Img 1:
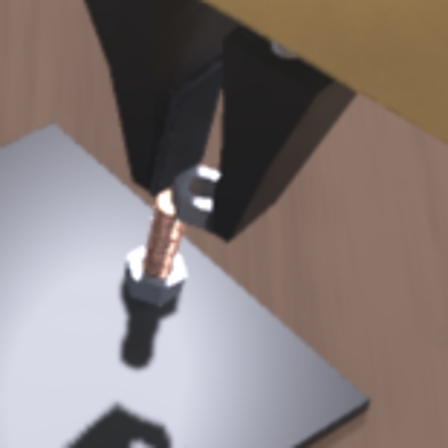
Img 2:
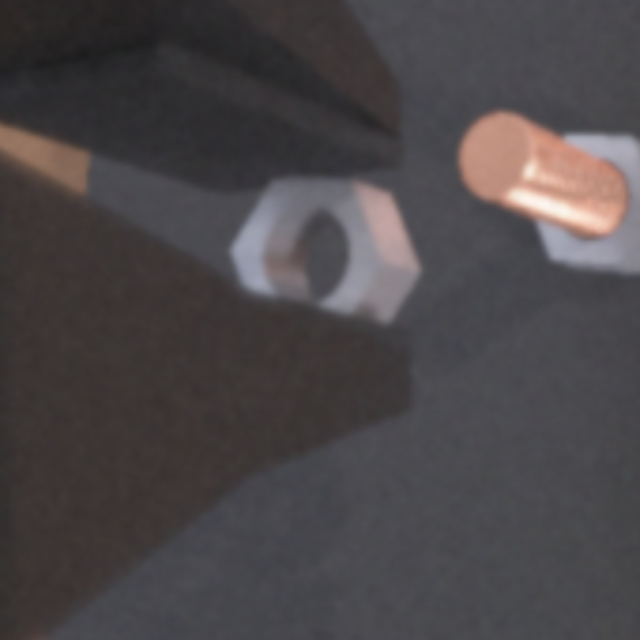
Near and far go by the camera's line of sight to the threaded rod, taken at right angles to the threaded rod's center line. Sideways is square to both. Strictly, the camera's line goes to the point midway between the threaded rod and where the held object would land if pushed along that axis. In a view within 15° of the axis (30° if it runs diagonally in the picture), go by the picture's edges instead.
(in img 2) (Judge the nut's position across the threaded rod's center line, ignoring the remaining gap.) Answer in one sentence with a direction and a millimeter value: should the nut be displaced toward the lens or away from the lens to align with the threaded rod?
It should be displaced 2.7 mm toward the lens.
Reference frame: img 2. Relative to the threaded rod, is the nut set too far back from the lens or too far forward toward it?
Too far back from the lens, 2.7 mm.
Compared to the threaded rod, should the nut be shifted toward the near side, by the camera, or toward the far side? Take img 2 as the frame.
Toward the near side, 2.7 mm.
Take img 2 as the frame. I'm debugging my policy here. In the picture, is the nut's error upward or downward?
Downward
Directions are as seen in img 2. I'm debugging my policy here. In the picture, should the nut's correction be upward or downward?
Upward
